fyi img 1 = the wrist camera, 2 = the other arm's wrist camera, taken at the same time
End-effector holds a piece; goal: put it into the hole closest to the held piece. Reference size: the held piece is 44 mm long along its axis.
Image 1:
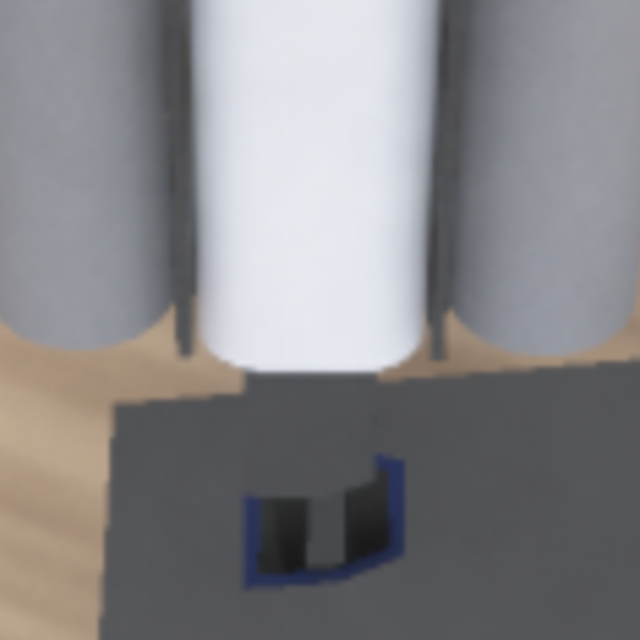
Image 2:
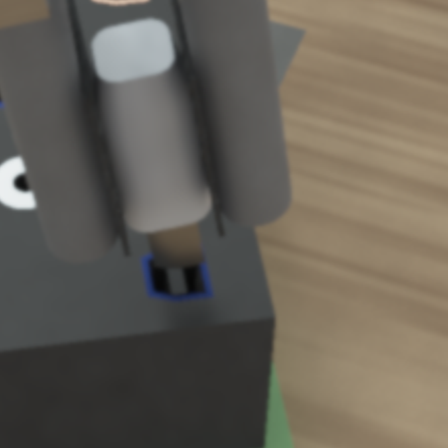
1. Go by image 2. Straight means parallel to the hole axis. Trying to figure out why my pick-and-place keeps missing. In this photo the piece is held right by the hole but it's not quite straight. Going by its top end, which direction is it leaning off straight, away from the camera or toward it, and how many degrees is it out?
Toward the camera, 3°
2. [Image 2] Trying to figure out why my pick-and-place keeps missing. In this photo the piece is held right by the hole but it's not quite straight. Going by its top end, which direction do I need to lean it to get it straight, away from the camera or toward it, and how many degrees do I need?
Away from the camera, 3°
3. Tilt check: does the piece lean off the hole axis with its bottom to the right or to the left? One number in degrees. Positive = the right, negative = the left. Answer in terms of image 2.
8
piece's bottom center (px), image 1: [309, 446]
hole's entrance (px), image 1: [324, 514]
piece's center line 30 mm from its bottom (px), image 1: [314, 48]
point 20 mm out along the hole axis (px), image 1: [275, 284]
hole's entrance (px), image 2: [176, 273]
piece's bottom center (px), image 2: [176, 247]
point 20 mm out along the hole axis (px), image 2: [177, 186]
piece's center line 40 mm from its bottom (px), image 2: [137, 68]
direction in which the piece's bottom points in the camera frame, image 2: [0.16, 0.60, 0.79]
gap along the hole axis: 6.3 mm
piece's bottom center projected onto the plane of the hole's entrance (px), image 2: [176, 273]
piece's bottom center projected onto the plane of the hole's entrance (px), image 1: [324, 514]
